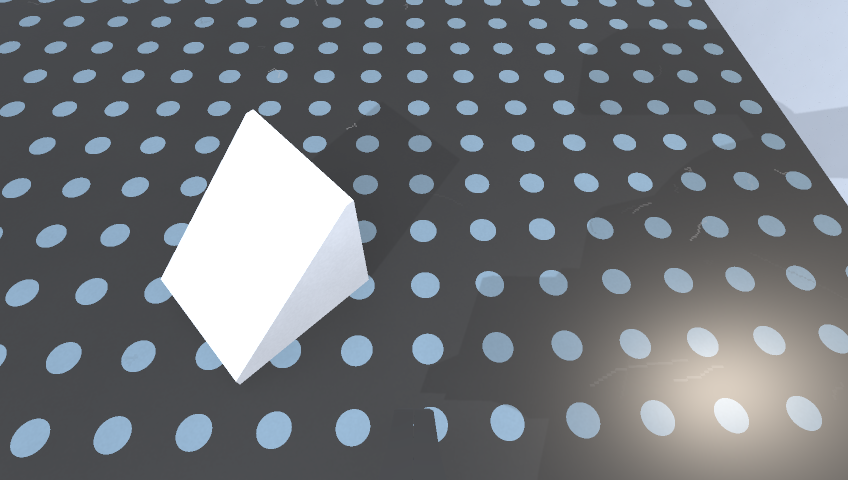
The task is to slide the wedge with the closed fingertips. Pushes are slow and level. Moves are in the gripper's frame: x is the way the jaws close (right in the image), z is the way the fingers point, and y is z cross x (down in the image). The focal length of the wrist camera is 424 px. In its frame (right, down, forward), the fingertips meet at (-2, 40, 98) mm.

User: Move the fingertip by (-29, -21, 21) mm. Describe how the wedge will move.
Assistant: It slides along with almost no turn.

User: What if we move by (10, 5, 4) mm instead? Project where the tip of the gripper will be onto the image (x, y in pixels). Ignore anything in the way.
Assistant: (453, 424)

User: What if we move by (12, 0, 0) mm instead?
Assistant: (467, 415)

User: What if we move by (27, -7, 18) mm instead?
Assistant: (517, 352)
